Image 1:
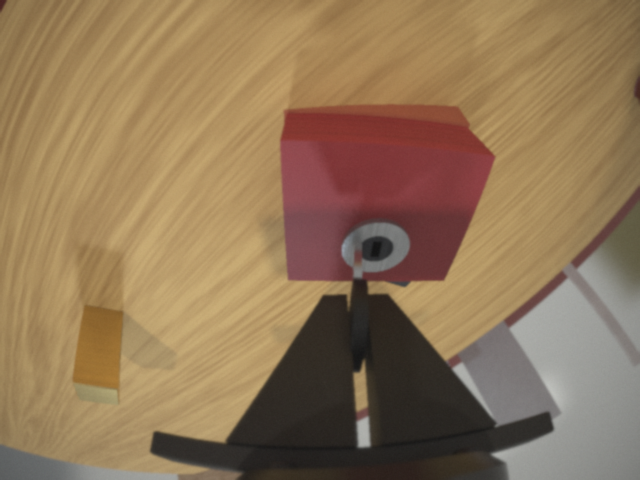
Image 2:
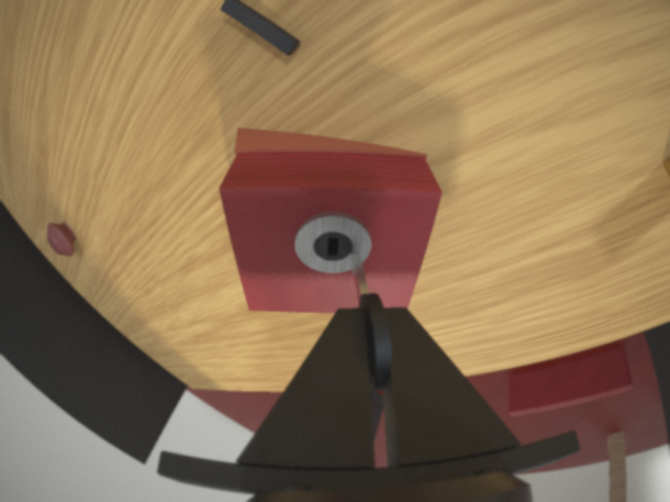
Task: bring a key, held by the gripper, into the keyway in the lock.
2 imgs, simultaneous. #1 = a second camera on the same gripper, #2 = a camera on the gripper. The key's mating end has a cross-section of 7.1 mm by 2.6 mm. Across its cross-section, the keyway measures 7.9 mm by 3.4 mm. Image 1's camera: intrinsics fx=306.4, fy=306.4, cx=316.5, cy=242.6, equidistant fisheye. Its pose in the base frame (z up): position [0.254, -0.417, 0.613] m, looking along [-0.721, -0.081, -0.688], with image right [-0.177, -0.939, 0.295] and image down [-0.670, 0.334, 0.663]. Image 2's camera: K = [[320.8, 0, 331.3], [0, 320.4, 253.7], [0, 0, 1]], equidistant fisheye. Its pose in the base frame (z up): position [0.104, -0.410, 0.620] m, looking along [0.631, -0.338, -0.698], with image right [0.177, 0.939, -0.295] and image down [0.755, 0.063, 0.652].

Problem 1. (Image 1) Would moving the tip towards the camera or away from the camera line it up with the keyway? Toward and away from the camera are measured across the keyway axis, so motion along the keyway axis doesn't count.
away
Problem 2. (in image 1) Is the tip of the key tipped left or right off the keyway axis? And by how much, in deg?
right, 6 degrees
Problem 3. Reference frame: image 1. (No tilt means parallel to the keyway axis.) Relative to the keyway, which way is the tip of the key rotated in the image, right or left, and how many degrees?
Right, 6 degrees
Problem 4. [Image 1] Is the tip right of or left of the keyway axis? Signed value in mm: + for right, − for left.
-6.1
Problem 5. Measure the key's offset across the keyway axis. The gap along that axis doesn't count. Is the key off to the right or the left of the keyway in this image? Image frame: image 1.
The left
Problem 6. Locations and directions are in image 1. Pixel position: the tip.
[357, 242]
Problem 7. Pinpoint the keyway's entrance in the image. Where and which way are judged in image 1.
[376, 249]
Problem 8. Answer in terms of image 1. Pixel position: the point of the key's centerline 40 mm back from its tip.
[355, 345]
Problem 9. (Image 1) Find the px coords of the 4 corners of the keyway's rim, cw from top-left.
[373, 241], [382, 241], [378, 256], [370, 256]
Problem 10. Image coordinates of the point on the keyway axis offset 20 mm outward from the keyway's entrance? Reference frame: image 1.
[384, 293]
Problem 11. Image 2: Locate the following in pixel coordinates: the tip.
[354, 255]
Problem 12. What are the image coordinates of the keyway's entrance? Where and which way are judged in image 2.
[333, 246]
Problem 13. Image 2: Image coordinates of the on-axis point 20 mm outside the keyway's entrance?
[333, 294]
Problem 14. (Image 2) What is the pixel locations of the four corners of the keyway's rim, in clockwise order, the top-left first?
[328, 237], [338, 238], [337, 255], [327, 255]
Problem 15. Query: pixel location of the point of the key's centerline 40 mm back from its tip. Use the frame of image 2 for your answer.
[376, 361]
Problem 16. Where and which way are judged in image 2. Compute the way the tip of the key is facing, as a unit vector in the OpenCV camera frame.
[-0.10, -0.68, 0.73]
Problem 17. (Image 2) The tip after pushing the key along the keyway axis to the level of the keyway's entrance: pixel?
[354, 255]
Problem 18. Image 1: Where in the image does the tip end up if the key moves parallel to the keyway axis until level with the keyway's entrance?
[357, 241]
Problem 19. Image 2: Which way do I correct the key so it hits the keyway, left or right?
left
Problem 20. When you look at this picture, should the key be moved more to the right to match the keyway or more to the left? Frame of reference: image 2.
left
